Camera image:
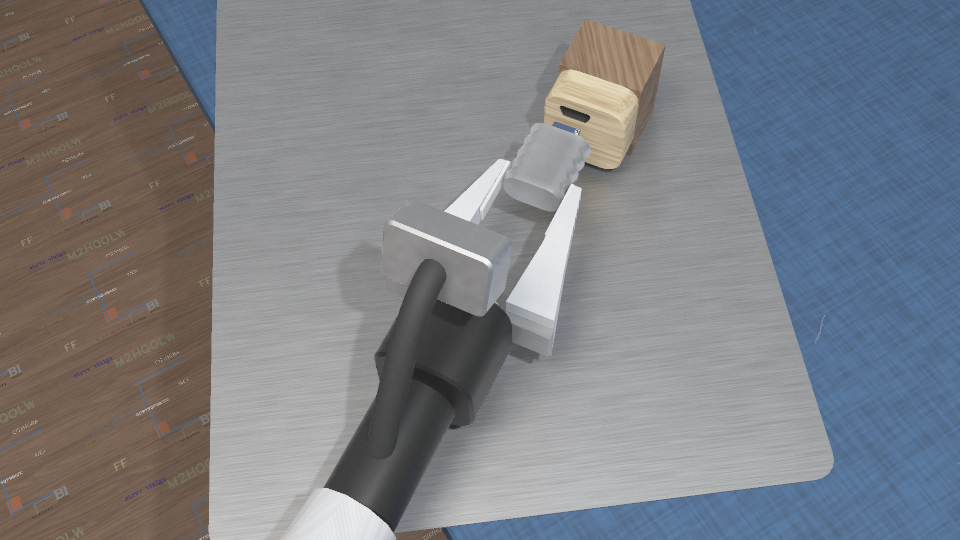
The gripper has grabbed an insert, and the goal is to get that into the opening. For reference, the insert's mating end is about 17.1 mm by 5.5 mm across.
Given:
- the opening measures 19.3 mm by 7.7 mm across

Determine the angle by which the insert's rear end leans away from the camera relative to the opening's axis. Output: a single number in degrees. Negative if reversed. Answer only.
0.0
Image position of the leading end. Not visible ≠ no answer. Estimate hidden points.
[567, 128]
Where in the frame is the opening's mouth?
[574, 114]
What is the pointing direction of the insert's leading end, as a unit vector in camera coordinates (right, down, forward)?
[0.43, -0.78, 0.46]
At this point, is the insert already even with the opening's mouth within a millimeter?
No
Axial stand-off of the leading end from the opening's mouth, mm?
11.3 mm
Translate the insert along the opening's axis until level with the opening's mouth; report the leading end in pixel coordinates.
[574, 114]
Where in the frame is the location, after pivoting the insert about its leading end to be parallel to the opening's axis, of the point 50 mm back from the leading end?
[533, 190]
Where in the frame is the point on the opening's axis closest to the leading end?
[567, 128]
